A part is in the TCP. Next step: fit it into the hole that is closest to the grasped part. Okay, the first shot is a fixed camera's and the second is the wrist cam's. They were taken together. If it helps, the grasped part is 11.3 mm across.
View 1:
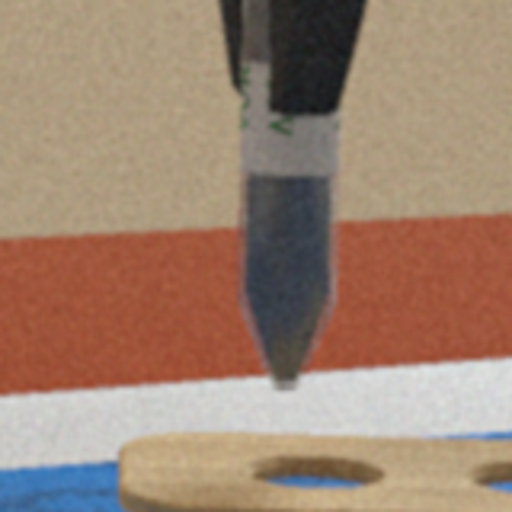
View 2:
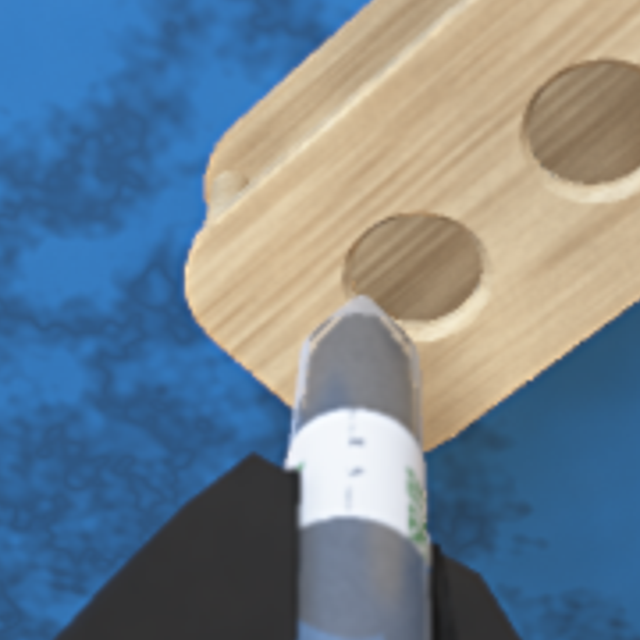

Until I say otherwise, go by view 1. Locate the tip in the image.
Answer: [285, 388]
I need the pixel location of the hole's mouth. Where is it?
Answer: [314, 471]
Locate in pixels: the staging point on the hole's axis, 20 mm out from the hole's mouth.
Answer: [320, 296]
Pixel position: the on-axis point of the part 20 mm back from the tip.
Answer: [288, 214]
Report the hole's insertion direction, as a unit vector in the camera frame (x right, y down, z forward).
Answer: [-0.03, 1.00, 0.08]
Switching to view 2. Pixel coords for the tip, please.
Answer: [361, 307]
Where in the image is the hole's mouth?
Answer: [417, 278]
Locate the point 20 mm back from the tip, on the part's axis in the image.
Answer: [357, 430]
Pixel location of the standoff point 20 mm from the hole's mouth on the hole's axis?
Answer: [429, 392]
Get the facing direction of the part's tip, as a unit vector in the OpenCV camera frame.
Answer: [0.09, -0.36, 0.93]
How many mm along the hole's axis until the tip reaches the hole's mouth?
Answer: 8 mm
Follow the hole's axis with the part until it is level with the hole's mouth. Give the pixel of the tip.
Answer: [360, 264]
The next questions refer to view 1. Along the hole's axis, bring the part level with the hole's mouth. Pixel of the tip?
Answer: [282, 460]
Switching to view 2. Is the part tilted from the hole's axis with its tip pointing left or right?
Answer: right
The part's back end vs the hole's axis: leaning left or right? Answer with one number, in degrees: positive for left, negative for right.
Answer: +2
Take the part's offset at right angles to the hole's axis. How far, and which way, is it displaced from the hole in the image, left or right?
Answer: 6 mm left
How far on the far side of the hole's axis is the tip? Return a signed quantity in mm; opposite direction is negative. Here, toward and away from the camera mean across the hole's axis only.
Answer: -2
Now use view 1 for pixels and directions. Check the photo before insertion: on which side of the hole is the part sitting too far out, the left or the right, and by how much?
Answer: The left, 4 mm
